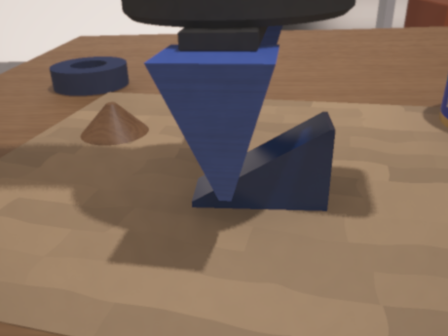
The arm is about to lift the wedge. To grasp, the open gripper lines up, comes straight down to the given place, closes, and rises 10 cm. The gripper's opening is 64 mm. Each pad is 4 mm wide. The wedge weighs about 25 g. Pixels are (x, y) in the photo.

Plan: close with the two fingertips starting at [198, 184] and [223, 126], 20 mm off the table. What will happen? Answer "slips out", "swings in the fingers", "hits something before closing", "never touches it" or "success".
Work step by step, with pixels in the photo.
Way in: clear.
Between the pads: nothing. They close 10 mm short of it.
Answer: never touches it
